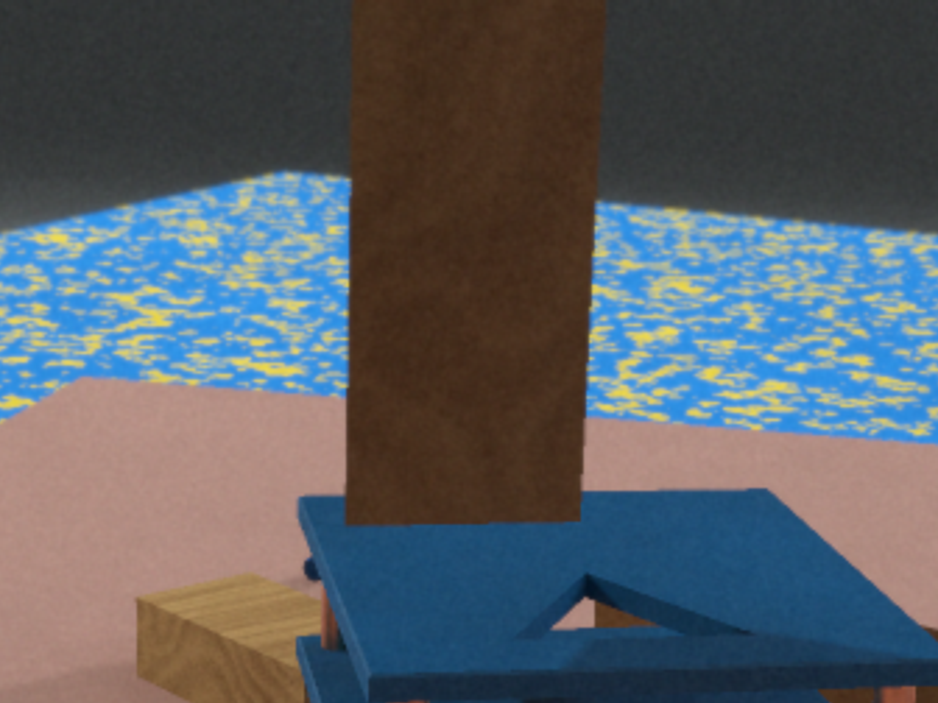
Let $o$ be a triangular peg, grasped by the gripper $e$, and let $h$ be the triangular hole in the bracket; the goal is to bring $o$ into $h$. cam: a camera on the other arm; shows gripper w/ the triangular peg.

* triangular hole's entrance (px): (617, 614)
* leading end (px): (452, 505)
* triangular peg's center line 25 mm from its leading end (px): (458, 299)
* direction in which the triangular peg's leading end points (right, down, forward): [-0.03, 0.94, 0.34]
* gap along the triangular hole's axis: 14.0 mm
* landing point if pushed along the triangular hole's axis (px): (448, 615)
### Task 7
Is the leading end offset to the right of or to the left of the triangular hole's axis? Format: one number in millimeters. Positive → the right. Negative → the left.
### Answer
-20.7
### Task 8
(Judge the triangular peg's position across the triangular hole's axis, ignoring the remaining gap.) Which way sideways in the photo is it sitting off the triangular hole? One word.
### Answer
left
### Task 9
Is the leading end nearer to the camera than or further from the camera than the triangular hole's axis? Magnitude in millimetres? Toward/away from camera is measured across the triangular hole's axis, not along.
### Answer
3.3 mm nearer
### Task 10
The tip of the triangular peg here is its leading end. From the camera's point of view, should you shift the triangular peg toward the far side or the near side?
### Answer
The far side
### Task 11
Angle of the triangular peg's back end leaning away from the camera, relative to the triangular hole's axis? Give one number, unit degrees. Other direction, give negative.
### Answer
0
